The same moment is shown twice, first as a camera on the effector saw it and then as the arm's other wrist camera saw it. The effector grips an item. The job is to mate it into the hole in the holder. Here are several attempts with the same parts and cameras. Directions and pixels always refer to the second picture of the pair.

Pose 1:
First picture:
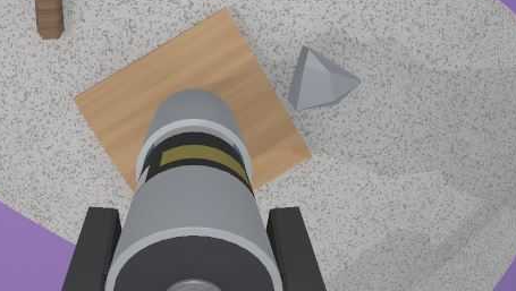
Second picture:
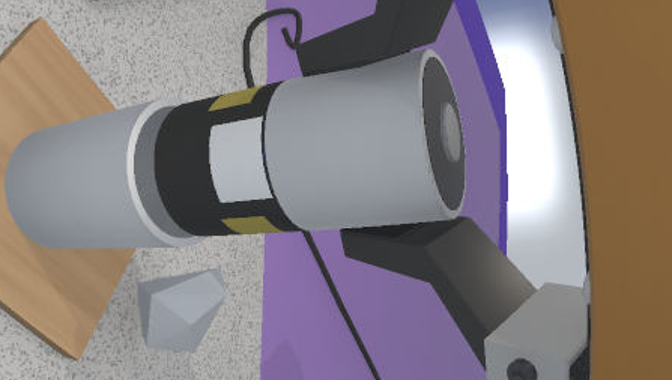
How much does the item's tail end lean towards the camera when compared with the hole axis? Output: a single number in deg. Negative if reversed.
0

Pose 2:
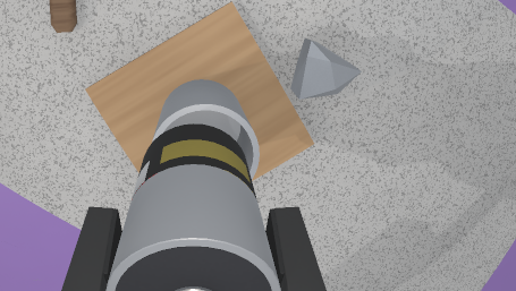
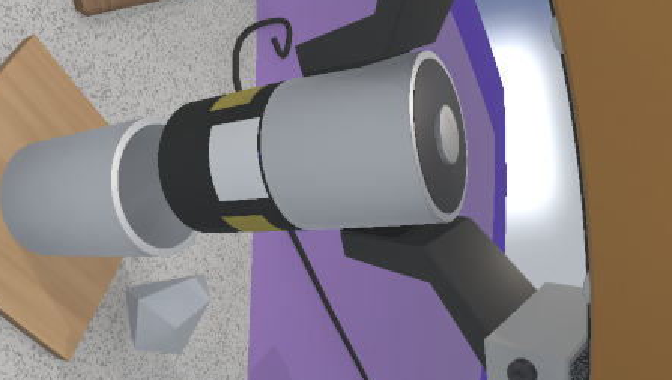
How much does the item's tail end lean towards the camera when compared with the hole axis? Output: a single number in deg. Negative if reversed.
+4

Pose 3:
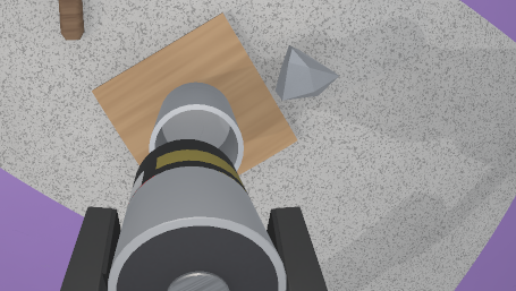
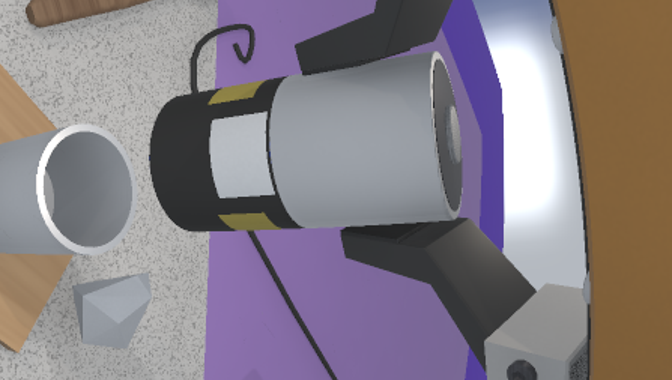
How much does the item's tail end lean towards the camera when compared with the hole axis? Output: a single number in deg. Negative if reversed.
-4

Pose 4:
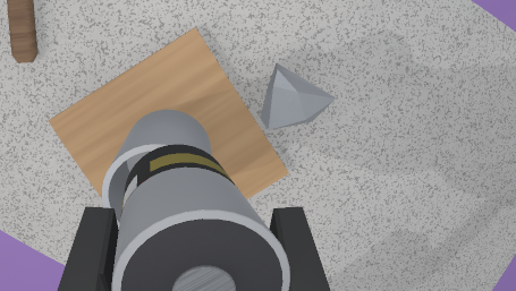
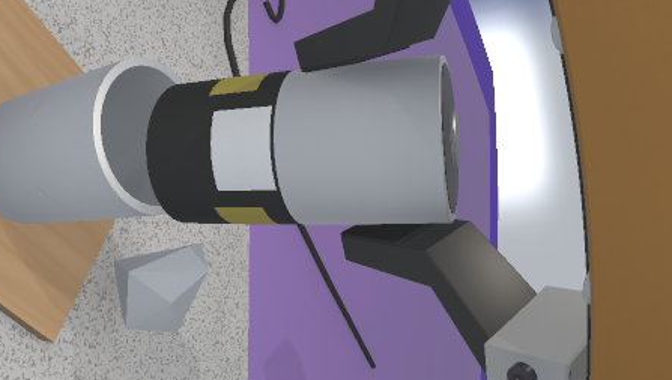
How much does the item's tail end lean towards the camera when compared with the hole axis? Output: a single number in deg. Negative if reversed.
-7
